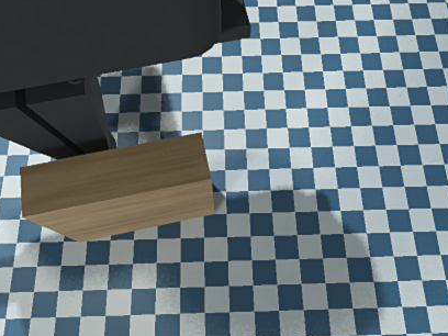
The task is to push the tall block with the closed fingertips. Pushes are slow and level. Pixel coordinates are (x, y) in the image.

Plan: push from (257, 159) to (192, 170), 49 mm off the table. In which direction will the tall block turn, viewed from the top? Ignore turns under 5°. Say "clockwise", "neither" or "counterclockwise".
neither
